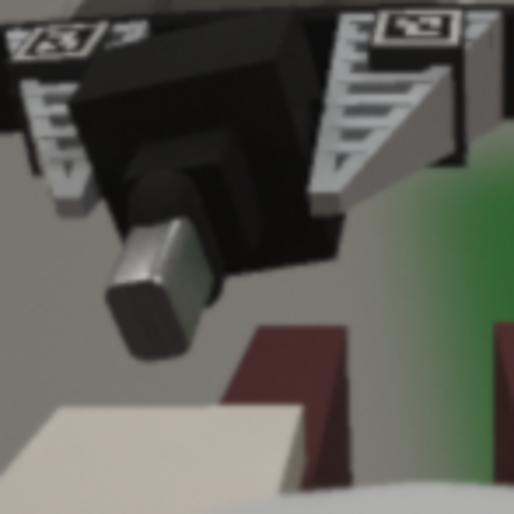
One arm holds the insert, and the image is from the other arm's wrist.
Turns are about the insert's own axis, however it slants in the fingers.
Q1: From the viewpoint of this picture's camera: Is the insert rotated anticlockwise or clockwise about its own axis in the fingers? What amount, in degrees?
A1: anticlockwise, 10°
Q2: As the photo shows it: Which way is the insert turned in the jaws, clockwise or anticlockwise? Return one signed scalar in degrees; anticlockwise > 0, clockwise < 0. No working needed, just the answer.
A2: 10
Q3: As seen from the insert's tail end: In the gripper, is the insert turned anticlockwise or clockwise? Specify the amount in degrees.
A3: clockwise, 10°
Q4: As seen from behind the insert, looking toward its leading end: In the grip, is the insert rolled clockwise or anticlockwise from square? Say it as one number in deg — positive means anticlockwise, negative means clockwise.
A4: -10
